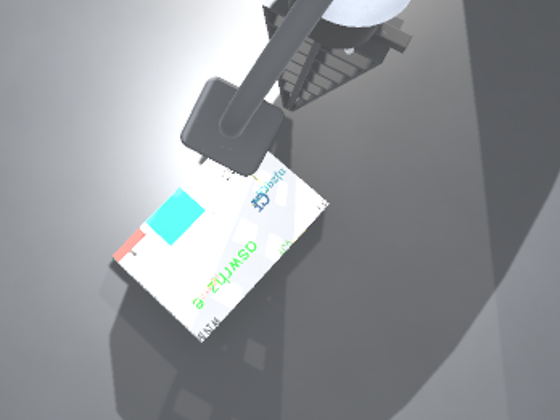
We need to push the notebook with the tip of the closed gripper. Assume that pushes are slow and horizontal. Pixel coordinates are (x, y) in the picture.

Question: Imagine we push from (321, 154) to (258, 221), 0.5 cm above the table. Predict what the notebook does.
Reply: It slides, and turns clockwise by about 5° (seen from above).
